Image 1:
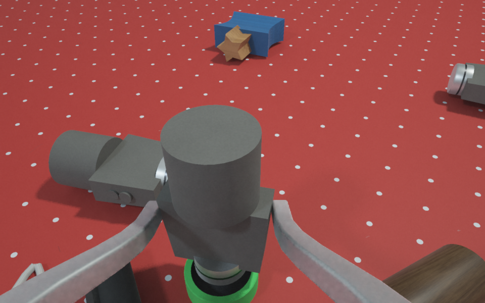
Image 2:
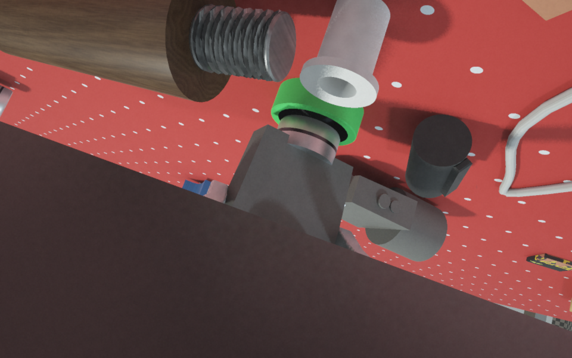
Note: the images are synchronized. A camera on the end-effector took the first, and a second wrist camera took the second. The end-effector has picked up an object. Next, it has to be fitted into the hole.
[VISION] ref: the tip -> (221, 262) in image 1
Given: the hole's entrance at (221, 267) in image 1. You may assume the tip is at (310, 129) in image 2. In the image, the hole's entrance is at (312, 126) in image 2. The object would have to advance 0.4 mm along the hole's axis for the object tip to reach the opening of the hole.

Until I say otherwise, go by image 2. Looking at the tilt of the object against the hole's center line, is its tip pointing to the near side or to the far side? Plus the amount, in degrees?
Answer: Far side, 0.1°
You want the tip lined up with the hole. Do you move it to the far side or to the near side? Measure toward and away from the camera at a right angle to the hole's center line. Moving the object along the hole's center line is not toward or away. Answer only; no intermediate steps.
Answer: Near side
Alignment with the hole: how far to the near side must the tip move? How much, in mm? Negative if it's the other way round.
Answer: +2.2
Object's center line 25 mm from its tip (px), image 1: (218, 224)
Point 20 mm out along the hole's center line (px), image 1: (219, 238)
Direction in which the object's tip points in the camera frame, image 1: [0.01, 0.78, 0.63]
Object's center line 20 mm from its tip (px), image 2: (293, 180)
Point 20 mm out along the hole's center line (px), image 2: (295, 178)
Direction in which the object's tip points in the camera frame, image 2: [0.32, -0.92, 0.24]
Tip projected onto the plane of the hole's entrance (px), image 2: (310, 128)
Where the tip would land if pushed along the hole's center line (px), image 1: (221, 263)
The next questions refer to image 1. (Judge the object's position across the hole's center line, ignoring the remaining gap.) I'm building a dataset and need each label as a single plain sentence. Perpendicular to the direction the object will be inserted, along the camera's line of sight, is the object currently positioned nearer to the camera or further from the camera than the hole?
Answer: It is positioned further from the camera.
